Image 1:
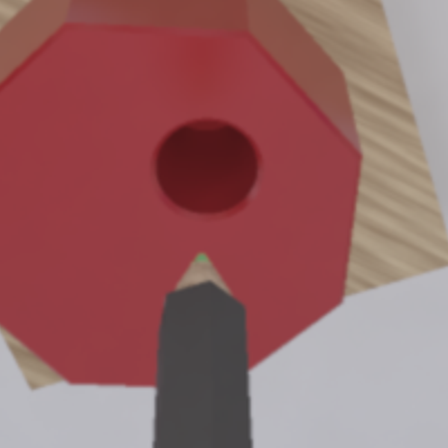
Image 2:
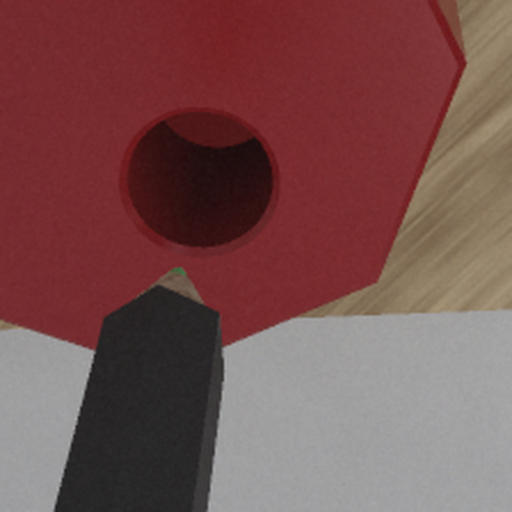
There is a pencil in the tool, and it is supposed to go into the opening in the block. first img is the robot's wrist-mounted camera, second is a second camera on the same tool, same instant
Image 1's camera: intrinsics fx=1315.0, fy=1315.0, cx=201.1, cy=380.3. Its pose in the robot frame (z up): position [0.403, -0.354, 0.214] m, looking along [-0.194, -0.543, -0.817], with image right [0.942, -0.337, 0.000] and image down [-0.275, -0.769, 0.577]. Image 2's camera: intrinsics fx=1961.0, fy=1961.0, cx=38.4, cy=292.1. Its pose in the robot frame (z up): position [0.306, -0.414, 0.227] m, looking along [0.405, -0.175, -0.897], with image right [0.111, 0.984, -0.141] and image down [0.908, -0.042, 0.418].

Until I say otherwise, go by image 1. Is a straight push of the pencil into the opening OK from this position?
Yes. It's lined up and straight, so push it straight in.

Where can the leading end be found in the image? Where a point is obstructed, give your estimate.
(201, 257)

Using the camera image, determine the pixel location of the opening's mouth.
(206, 170)

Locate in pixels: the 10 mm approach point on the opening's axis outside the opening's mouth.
(207, 204)

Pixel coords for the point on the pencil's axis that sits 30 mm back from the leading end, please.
(201, 398)

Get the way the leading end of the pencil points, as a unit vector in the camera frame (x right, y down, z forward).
[0.00, -0.58, 0.82]

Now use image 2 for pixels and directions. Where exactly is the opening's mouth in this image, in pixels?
(199, 183)

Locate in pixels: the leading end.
(178, 272)

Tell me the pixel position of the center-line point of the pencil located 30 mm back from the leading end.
(146, 439)

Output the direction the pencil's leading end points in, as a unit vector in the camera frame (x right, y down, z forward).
[0.14, -0.42, 0.90]

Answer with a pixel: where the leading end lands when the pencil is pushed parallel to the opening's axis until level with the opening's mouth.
(196, 175)

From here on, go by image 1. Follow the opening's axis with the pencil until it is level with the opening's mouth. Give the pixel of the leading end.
(201, 173)
